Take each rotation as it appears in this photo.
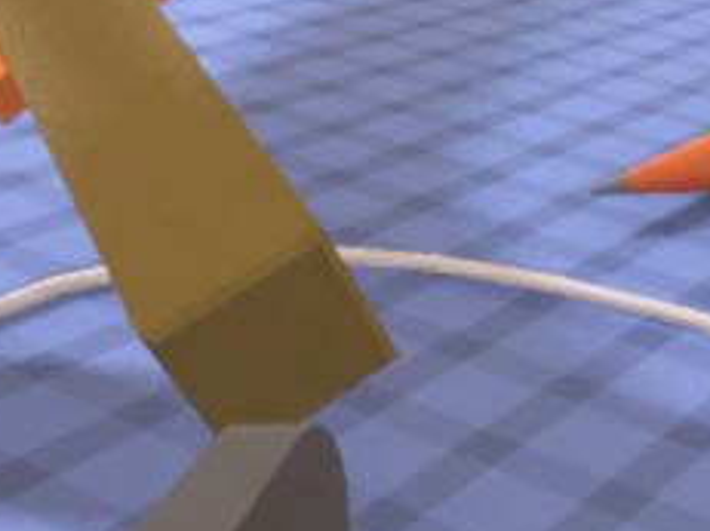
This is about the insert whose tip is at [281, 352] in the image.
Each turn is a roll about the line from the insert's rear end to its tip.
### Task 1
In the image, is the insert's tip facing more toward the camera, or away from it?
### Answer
toward
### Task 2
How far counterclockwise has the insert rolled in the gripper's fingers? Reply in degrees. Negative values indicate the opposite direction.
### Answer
-10
